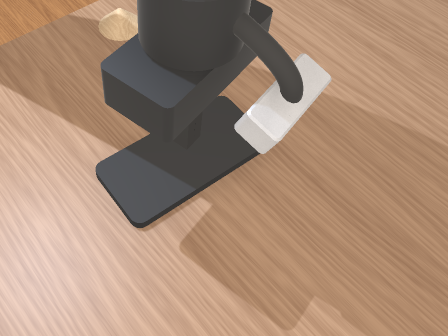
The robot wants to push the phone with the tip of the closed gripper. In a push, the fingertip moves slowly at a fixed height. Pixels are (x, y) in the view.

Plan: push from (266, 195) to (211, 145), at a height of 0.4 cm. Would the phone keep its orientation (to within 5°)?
No
